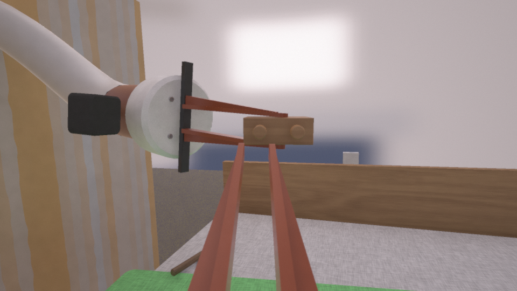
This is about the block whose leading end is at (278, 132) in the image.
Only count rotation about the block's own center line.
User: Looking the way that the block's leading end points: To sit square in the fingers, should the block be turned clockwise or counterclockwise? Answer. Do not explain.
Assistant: counterclockwise
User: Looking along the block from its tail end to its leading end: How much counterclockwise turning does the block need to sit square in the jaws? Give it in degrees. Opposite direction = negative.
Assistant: 4
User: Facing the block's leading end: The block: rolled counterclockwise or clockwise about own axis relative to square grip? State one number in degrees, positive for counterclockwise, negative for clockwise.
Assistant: 4
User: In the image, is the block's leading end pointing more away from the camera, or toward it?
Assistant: toward
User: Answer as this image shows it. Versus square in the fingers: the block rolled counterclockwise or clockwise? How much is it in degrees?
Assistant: counterclockwise, 4°
